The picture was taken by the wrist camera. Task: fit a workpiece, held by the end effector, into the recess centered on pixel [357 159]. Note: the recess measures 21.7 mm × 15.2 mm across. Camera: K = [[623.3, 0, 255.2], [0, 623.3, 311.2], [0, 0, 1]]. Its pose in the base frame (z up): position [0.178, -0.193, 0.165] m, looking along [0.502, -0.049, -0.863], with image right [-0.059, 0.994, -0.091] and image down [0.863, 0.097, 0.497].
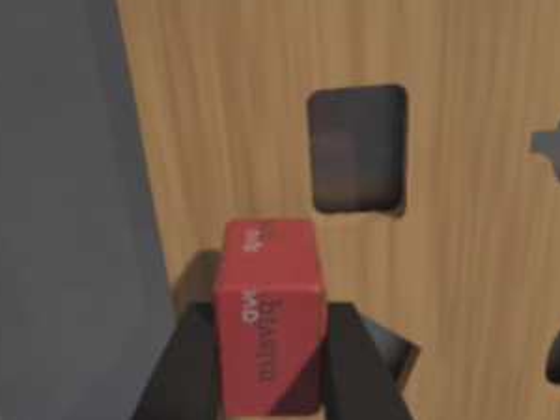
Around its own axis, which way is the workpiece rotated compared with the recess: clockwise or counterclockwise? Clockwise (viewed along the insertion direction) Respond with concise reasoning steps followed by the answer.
Across its leading end, its midline runs from (230, 277) to (309, 276)
Matched to the recess, that would run from (230, 280) to (309, 274)
So it's rolled about 4° clockwise
Final answer: clockwise

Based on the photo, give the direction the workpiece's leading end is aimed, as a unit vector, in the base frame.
[0.01, -0.07, -1.00]

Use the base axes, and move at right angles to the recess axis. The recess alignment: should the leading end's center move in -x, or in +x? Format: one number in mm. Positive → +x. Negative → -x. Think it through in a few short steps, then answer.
Move right ≈ 13.3 mm, along [-0.08, 1.00, 0.00]
Move away from the camera ≈ -17.1 mm, along [1.00, 0.08, 0.00]
x: 13.3 × -0.08 + -17.1 × 1.0 = -18.2 mm
Final answer: -18.2

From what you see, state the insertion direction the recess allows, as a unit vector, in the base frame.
[0.00, 0.00, -1.00]

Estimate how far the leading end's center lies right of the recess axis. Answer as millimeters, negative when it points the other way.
-13.3

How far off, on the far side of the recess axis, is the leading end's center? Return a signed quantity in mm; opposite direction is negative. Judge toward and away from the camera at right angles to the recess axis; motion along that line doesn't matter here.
17.1

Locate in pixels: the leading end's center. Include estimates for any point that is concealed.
(270, 277)

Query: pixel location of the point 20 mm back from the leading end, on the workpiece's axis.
(270, 344)

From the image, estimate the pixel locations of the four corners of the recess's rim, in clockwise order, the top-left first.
(304, 90), (409, 82), (406, 222), (312, 227)

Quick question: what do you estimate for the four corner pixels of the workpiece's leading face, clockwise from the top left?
(228, 221), (311, 220), (308, 328), (232, 328)

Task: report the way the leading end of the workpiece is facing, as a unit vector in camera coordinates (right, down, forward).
[0.02, -0.49, 0.87]

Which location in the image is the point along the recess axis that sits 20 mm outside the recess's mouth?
(365, 204)

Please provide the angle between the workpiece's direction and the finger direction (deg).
11°

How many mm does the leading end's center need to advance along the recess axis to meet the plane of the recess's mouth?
7.5 mm

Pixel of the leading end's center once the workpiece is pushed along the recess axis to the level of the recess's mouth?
(273, 257)
